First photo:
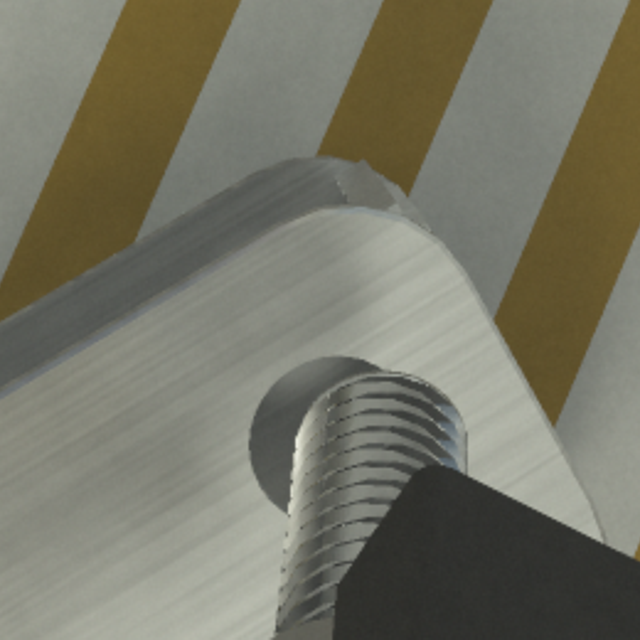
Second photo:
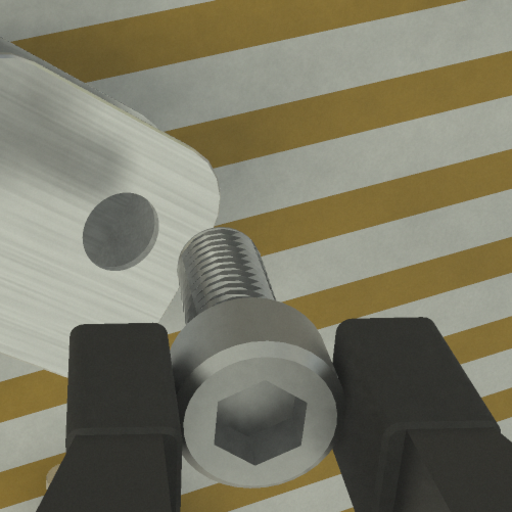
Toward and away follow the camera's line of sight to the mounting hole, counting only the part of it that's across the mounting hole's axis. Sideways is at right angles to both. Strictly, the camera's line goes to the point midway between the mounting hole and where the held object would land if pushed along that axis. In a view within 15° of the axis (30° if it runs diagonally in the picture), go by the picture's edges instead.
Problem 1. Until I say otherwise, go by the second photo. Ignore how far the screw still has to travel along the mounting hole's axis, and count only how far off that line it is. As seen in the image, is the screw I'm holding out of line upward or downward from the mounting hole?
upward

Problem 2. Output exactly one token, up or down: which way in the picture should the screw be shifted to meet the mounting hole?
down

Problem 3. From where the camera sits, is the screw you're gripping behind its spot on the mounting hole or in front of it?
Behind

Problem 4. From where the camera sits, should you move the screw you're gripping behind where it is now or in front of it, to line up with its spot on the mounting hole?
In front

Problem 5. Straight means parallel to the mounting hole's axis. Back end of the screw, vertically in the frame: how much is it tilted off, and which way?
14°, down

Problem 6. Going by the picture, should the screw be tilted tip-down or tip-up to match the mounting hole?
tip-down

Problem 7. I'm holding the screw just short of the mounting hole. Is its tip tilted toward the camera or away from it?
Away from the camera.

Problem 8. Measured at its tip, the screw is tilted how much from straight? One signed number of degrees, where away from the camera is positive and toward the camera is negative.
+15°
